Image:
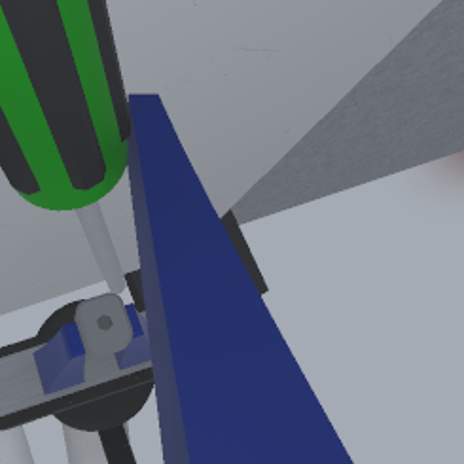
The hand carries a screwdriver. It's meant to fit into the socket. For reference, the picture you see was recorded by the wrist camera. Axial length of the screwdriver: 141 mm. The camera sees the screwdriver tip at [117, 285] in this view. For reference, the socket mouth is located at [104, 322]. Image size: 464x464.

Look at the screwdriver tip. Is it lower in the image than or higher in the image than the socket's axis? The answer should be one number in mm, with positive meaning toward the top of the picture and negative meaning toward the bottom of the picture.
-0.5
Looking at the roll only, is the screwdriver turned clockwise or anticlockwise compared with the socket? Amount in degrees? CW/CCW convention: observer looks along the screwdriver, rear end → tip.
Hard to tell from this view: probably between 18.0 degrees clockwise and 13.0 degrees anticlockwise. I'd look again from closer, or from another side.
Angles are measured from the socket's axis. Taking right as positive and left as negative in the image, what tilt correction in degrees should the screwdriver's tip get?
-12.2°
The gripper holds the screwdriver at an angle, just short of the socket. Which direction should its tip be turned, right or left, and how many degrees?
Left, 12.2 degrees
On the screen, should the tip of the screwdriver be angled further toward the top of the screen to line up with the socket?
Yes
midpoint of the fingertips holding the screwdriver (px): [54, 117]
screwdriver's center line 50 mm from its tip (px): [83, 197]
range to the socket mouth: 24.3 cm
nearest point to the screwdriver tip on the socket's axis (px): [123, 283]
